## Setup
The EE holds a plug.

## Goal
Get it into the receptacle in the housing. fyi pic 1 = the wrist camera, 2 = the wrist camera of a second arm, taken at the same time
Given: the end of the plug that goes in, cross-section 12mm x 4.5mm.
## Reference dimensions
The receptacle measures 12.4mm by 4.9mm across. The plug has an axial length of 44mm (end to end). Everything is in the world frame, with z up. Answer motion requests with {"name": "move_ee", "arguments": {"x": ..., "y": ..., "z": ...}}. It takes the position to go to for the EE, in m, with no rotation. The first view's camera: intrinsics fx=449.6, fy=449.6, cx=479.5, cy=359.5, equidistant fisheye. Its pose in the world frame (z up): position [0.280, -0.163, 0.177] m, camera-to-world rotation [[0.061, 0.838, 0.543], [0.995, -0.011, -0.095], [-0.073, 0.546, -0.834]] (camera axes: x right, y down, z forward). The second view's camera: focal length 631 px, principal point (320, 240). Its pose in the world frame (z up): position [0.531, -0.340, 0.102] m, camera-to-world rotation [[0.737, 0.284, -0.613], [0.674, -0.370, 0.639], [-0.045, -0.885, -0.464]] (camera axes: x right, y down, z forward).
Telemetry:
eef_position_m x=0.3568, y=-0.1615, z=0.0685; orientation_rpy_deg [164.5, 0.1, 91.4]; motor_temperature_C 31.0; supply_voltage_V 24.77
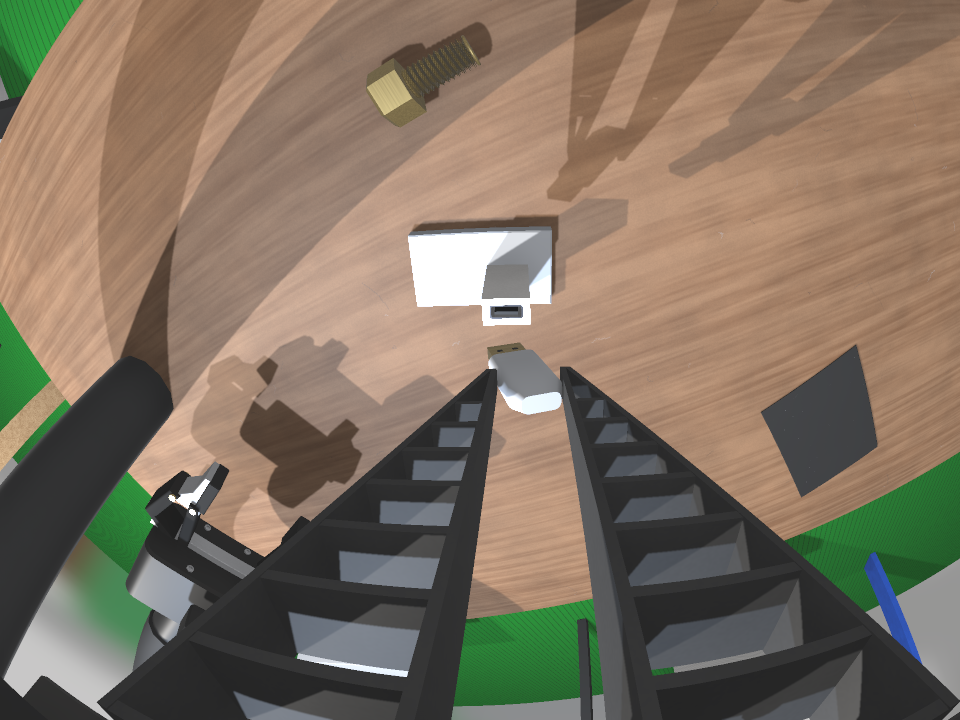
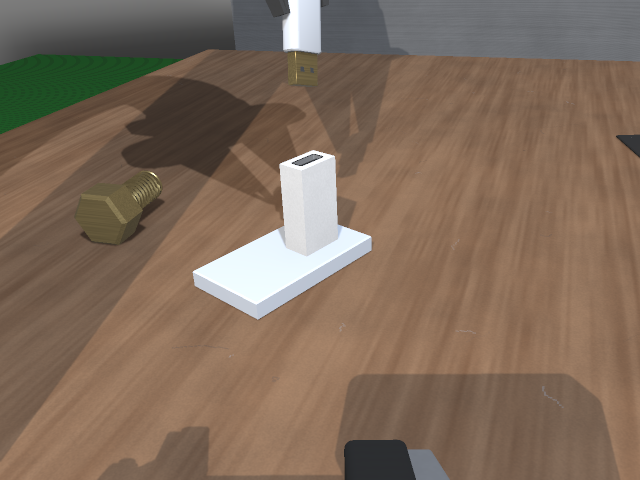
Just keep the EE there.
{"name": "move_ee", "arguments": {"x": 0.3568, "y": -0.1615, "z": 0.0685}}
